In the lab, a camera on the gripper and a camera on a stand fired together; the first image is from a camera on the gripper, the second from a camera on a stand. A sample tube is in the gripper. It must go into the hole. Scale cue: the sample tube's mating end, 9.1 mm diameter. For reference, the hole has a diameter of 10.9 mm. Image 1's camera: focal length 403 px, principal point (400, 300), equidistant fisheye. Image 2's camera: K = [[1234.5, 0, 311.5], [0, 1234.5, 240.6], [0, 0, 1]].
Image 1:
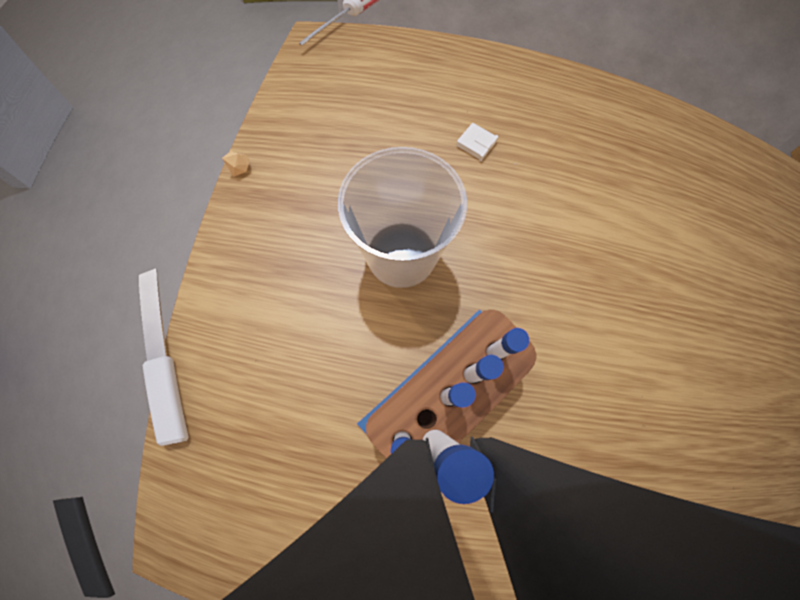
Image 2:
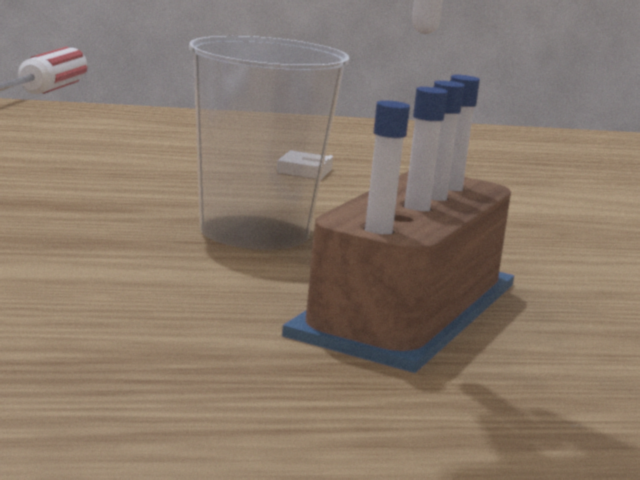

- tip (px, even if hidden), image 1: (433, 441)
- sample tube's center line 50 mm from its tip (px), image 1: (449, 459)
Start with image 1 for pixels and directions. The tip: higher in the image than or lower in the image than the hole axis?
lower
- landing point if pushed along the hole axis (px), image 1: (423, 429)
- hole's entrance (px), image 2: (398, 216)
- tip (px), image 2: (424, 33)
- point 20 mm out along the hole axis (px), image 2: (405, 160)
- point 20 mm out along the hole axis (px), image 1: (429, 420)
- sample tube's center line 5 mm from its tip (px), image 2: (426, 18)
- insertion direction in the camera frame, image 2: [-0.09, 0.95, 0.30]
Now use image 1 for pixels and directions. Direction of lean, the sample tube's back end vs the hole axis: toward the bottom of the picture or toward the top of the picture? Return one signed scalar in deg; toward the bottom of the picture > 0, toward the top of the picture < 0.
0
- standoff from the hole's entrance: 64.2 mm
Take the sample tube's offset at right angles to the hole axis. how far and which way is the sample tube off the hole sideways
1.7 mm left
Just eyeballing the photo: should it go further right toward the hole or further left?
It should go further right.
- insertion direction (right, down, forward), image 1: [0.00, 0.25, 0.97]
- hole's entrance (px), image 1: (426, 419)
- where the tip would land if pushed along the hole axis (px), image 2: (401, 221)
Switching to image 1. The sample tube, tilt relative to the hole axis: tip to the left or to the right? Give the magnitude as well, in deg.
0 degrees
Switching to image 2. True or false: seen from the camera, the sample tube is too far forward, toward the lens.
True
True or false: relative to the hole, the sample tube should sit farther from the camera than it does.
True
